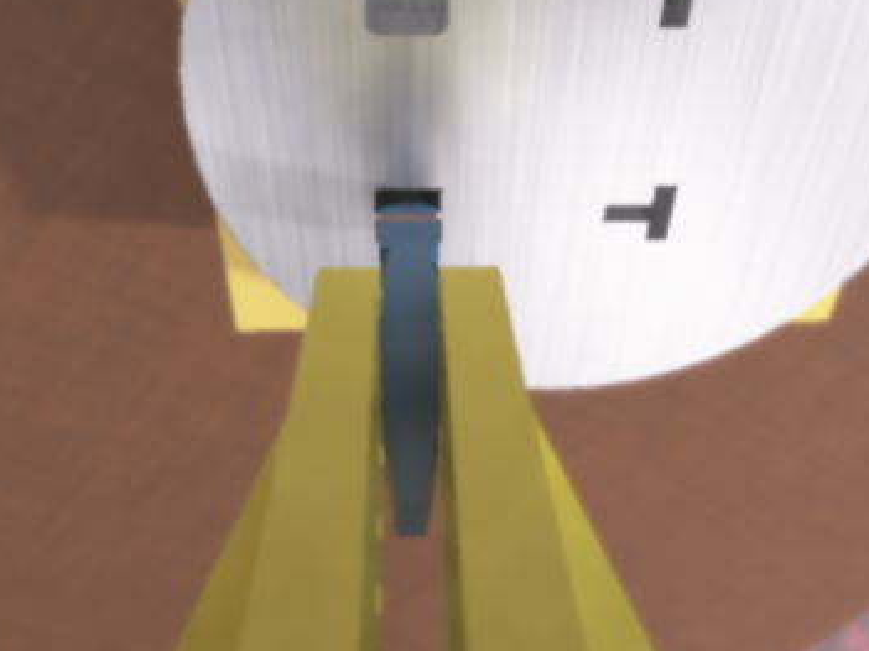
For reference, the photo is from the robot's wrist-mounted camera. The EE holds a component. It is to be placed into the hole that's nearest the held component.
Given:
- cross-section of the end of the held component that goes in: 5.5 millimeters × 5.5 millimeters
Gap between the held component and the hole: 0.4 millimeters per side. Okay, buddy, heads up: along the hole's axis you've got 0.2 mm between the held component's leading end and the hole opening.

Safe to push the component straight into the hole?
Yes. It's lined up and straight, so guide it straight in.
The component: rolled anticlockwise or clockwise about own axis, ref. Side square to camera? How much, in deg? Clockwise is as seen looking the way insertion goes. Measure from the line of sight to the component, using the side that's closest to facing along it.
0.0°
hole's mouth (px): (408, 216)
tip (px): (408, 217)
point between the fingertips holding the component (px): (409, 304)
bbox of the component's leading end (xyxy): [392, 204, 423, 229]
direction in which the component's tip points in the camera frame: [-0.04, -0.59, 0.81]
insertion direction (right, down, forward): [-0.04, -0.59, 0.81]
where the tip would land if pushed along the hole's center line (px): (408, 216)
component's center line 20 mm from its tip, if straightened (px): (409, 364)
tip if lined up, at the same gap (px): (408, 217)
